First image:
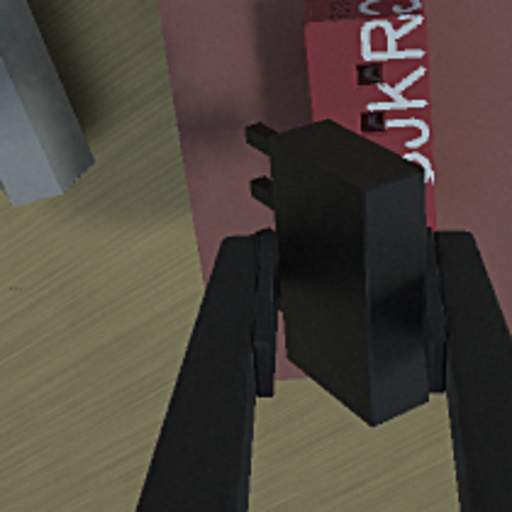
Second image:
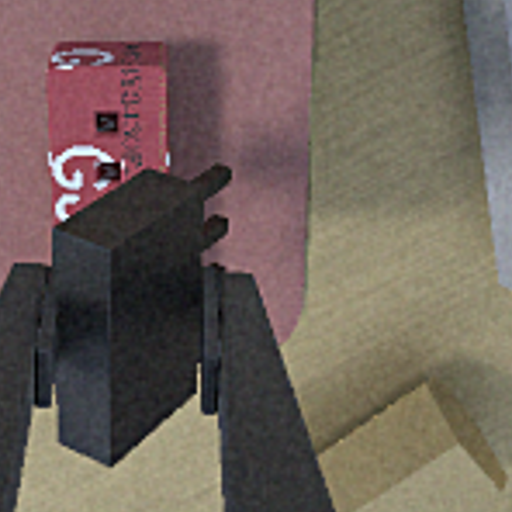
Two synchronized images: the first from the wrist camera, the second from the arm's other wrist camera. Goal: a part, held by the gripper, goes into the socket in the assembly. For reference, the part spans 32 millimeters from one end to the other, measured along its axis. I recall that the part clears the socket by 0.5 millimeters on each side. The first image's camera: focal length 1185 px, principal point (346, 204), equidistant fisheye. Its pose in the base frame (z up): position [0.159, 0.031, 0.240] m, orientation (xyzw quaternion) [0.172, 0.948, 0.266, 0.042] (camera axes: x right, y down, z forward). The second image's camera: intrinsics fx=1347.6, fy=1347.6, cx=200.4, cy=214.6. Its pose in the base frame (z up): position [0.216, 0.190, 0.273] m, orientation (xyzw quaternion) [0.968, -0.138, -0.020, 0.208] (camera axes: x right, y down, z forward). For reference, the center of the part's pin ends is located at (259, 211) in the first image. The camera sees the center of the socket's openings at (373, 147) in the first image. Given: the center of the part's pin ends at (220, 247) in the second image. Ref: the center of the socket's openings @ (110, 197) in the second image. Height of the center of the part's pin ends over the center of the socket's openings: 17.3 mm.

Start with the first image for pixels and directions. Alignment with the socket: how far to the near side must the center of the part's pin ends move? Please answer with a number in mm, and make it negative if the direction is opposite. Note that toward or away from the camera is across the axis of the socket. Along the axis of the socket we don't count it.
1
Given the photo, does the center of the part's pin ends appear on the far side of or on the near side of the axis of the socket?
far side
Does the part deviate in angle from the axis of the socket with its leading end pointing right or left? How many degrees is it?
left, 34 deg
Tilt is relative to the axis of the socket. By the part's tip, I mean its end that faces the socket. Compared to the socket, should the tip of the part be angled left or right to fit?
Right.
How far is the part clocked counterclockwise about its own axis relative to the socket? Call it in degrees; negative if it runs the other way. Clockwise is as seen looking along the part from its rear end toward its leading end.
-3
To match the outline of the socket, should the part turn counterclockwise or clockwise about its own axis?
counterclockwise
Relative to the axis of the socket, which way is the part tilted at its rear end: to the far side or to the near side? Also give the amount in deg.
near side, 8 deg
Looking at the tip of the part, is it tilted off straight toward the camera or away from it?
Away
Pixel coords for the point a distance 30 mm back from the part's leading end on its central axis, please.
(387, 296)
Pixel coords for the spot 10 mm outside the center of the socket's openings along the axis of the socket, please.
(375, 180)
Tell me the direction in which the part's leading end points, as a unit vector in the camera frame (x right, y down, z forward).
[-0.57, -0.34, 0.75]
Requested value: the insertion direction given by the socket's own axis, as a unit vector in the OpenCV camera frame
[-0.01, -0.52, 0.86]
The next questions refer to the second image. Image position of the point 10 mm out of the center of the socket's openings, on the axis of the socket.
(107, 224)
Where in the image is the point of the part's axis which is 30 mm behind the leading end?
(92, 344)
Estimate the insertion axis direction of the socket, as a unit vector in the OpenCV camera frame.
[-0.02, -0.41, 0.91]
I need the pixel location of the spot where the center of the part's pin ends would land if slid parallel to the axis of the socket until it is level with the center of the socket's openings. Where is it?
(216, 199)
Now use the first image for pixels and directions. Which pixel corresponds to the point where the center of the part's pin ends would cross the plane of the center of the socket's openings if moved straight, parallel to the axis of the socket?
(265, 152)
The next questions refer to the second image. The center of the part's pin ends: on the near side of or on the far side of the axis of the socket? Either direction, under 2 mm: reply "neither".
neither
